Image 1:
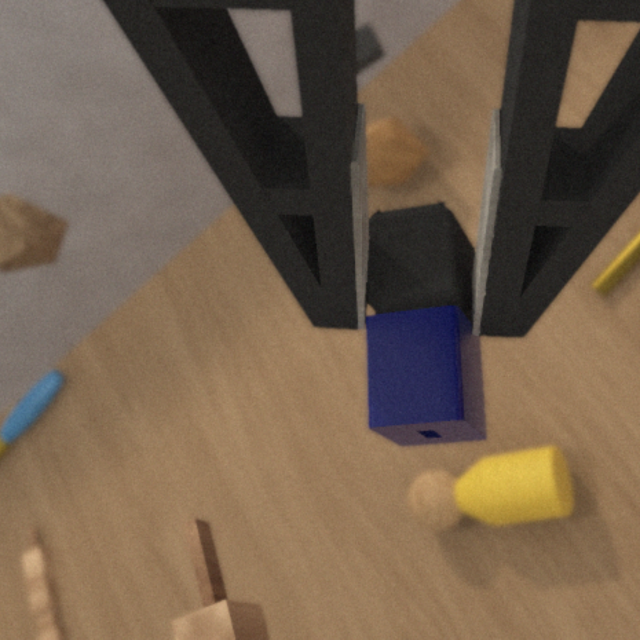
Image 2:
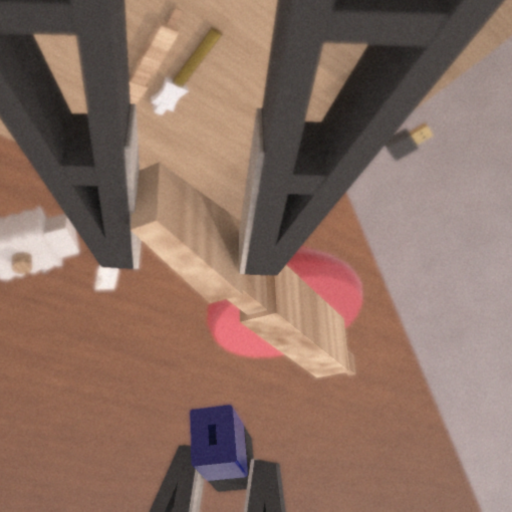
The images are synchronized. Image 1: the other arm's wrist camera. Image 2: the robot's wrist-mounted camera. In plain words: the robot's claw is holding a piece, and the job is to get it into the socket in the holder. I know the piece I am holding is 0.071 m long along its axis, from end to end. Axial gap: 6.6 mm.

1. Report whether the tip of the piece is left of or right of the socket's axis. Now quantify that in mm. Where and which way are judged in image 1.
26.0 mm left

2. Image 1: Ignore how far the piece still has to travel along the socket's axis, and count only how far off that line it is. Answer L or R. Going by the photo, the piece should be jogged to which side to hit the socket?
R

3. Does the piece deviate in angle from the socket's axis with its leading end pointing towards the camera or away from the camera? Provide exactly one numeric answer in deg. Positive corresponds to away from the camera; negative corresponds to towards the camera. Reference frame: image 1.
7.8

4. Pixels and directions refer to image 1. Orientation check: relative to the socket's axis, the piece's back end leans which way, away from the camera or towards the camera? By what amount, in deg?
7.8° towards

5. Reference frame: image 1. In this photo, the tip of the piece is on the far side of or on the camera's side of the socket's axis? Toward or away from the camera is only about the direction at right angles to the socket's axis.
Far side

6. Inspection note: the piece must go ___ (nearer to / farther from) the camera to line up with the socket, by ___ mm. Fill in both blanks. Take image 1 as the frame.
Nearer to, 19.6 mm

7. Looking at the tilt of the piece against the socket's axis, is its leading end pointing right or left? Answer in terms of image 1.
Left

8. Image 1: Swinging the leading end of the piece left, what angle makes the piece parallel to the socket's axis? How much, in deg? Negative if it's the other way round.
-16.4

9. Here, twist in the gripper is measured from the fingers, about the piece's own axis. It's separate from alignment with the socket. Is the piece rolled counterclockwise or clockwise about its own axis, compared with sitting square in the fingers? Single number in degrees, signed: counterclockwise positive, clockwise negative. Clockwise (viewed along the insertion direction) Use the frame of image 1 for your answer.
1.6

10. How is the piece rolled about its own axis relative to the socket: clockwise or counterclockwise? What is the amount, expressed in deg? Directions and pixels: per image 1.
4.2° clockwise

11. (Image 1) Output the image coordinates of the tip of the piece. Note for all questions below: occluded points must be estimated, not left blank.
(196, 521)

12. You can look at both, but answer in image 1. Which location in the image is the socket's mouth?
(430, 434)

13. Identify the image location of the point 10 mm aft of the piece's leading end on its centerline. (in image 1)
(216, 605)

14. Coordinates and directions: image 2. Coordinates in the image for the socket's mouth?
(212, 434)

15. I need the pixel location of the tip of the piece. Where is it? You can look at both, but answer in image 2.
(351, 365)

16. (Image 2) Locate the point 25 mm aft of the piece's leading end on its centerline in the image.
(297, 321)

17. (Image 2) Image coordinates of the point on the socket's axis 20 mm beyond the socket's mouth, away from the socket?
(187, 401)

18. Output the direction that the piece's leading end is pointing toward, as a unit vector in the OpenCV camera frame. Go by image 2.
[0.58, 0.44, 0.68]

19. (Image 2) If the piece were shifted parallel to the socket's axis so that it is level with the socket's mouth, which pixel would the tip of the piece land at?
(354, 377)

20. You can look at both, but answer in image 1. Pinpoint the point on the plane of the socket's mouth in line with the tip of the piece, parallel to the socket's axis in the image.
(198, 466)
